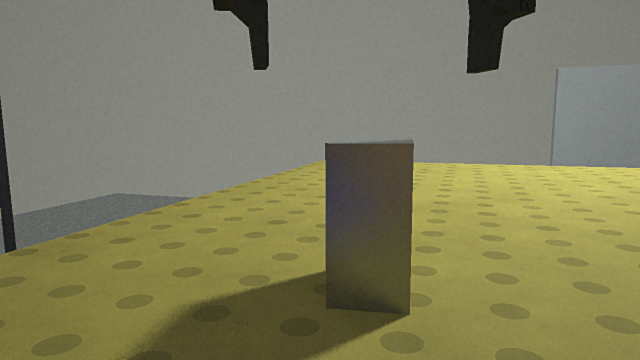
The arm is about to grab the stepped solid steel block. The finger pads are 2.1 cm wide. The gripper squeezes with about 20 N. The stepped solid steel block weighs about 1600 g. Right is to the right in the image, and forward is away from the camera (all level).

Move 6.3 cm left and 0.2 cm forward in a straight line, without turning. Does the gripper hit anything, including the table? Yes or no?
No
